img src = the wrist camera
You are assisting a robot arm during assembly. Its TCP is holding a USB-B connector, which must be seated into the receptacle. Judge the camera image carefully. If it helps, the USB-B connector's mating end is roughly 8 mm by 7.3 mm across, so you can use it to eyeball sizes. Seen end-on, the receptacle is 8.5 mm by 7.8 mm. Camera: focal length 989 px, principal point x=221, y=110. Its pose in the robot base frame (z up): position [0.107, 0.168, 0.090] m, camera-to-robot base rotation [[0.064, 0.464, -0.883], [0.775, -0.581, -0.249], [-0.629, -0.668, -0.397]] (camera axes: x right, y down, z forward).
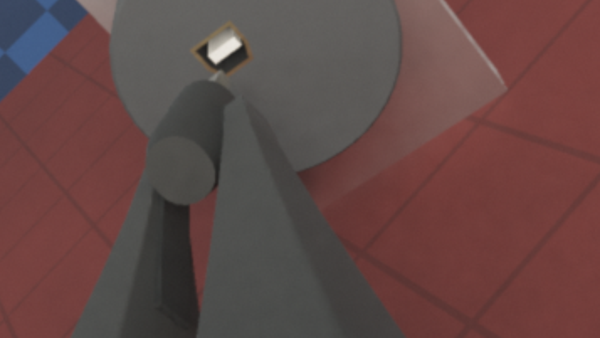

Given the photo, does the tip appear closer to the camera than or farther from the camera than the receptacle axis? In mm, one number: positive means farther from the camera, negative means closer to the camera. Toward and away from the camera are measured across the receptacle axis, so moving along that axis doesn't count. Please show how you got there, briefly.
Tip at x=217, y=96, receptacle at x=224, y=52
Gap along the axis ≈ 10.2 mm
Pushed straight in, it lands at x=217, y=71
Its miss has a component of 19.1 px farther from the camera
Scale that way ≈ 4.54 px/mm
Offset = 19.1 / 4.54 = 4.2 mm
So: 4.2

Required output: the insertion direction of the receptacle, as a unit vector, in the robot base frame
[-1.00, 0.07, 0.00]

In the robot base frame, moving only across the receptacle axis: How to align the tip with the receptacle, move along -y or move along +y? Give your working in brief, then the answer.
Move right ≈ 1.5 mm, along [0.05, 0.79, -0.61]
Move farther from the camera ≈ -4.2 mm, along [-0.04, -0.61, -0.79]
y: 1.5 × 0.79 + -4.2 × -0.61 = 3.7 mm
So: +y

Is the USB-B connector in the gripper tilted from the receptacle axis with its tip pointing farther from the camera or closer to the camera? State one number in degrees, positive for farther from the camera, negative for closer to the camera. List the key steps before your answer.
Tip at x=217, y=96
30 mm back along its center line: x=193, y=143
If it were straight, that would be at x=219, y=187
The difference has a component of 40.2 px closer to the camera
At about 5.21 px/mm, that's 40.2 / 5.21 = 7.7 mm
Its tail end leans asin(7.7 / 30) = 15° that way, so its tip points farther from the camera
So: 15

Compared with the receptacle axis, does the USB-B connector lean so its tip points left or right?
Right

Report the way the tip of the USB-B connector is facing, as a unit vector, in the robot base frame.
[-0.96, 0.01, -0.28]

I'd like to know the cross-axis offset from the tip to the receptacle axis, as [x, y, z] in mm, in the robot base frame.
[0.3, 3.8, 2.4]

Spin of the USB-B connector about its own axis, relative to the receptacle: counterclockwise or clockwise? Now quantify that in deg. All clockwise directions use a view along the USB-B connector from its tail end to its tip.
Counterclockwise, 2 deg

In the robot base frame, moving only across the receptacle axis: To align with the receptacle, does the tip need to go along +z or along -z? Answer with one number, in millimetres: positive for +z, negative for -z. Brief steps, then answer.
Move right ≈ 1.5 mm, along [0.05, 0.79, -0.61]
Move farther from the camera ≈ -4.2 mm, along [-0.04, -0.61, -0.79]
z: 1.5 × -0.61 + -4.2 × -0.79 = 2.4 mm
So: 2.4

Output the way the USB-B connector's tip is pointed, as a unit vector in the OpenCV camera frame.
[0.12, -0.26, 0.96]
